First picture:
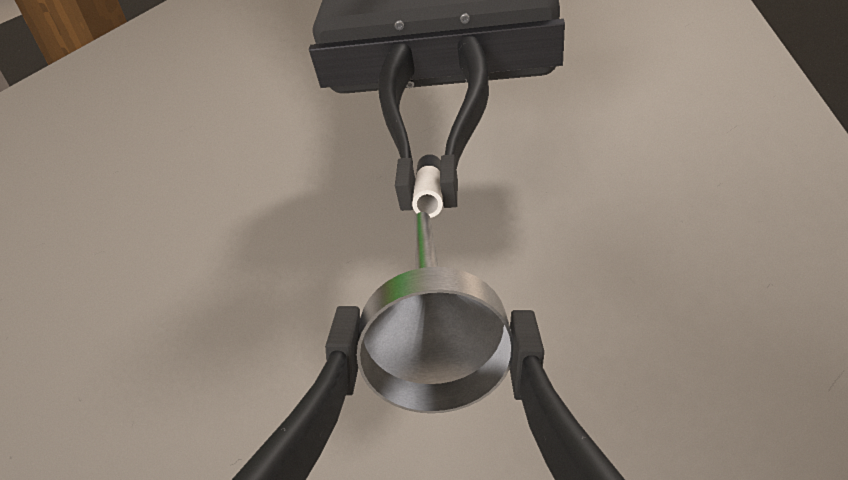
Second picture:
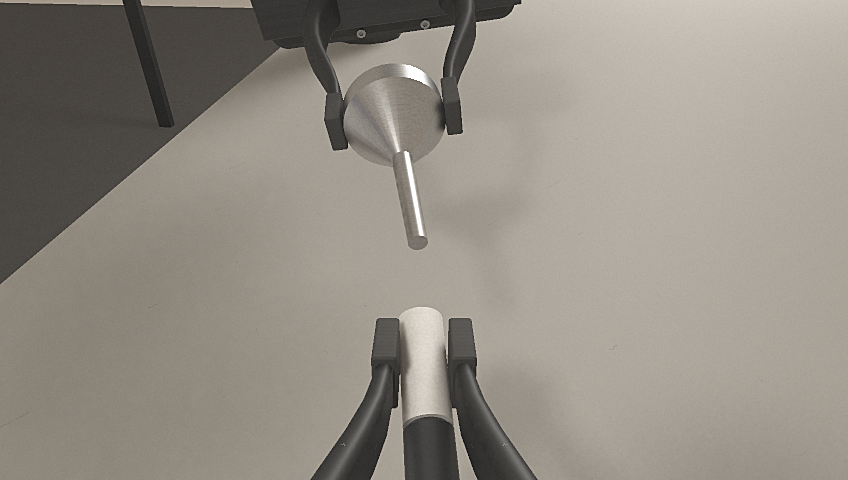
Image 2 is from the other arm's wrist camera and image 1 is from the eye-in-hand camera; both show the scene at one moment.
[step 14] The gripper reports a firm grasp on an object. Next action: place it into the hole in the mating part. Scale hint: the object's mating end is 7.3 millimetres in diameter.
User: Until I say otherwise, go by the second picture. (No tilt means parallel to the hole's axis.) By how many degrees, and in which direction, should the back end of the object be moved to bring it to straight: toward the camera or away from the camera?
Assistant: 3°, toward the camera
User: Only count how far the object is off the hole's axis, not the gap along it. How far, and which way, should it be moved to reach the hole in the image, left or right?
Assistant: 1.1 mm left
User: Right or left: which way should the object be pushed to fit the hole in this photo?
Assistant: It should be pushed to the left.
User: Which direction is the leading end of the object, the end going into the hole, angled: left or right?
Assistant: right
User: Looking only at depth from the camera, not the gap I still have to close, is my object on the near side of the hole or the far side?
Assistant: It's on the near side.
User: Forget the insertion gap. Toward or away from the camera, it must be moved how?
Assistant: Away from the camera
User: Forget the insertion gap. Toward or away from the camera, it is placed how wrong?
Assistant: Too much toward the camera
